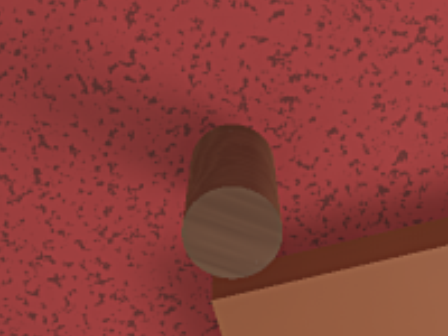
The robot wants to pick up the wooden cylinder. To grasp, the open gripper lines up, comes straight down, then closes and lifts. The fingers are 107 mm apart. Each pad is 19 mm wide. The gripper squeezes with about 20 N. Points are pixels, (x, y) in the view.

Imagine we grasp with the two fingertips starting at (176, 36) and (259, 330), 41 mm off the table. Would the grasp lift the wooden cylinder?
Yes
